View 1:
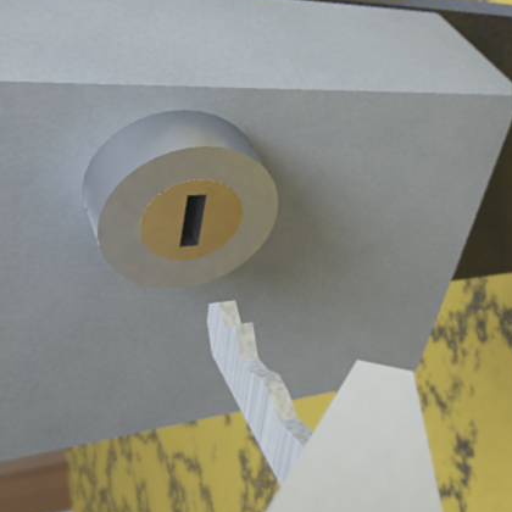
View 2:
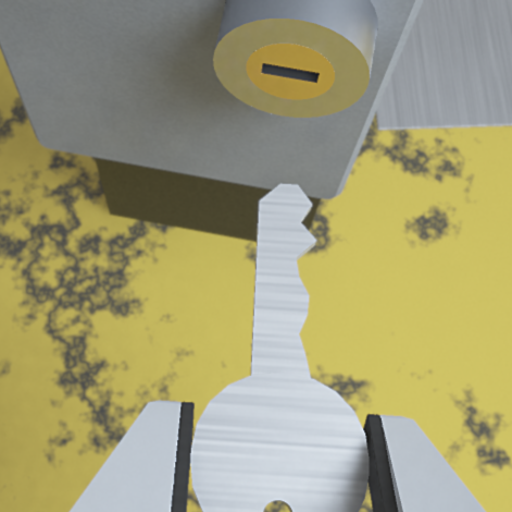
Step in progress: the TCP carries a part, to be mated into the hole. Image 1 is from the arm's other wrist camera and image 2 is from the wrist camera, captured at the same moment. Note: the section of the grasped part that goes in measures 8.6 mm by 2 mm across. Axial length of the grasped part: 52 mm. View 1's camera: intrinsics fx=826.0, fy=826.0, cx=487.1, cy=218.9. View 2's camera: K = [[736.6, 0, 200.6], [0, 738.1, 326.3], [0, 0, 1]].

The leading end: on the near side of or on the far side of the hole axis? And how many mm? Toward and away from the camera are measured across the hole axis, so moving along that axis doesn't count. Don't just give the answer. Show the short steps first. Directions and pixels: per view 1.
View 1: leading end at (216, 311), hole at (192, 220)
View 2: leading end at (288, 187), hole at (290, 72)
Let g be the gap along the axis, d the offset away from view 1's camera, and s the offset to the right in view 1
s ≈ -2.2 mm
In view 1 it looks 11.3 mm out along the axis: 0.66 g + 0.75 d + 0.01 s = 11.3
In view 2 it looks 2.9 mm across the axis (right is positive): -0.91 d + 0.42 s = 2.9
Solving: g = 21.9 mm, d = -4.2 mm
Answer: Near side, 4.2 mm
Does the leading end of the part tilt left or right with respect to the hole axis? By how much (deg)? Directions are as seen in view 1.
Left, 3°
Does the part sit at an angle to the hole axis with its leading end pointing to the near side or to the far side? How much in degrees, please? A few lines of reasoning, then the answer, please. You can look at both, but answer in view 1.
Leading end at (216, 311)
20 mm back along its center line: (275, 416)
If it were straight, that would be at (272, 433)
The difference has a component of 12.8 px to the near side
At about 5.3 px/mm, that's 12.8 / 5.3 = 2.4 mm
Its rear end leans asin(2.4 / 20) = 7° that way, so its leading end points to the far side
Answer: Far side, 7°
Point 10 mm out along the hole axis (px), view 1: (213, 264)
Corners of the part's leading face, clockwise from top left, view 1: (209, 303), (225, 301), (223, 318), (207, 320)
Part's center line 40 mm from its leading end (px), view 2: (278, 456)
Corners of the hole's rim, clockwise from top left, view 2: (262, 62), (319, 72), (317, 82), (261, 72)
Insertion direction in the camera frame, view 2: [0.19, -0.94, 0.27]
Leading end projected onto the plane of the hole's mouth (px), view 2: (311, 61)
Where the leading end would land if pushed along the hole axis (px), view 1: (167, 206)
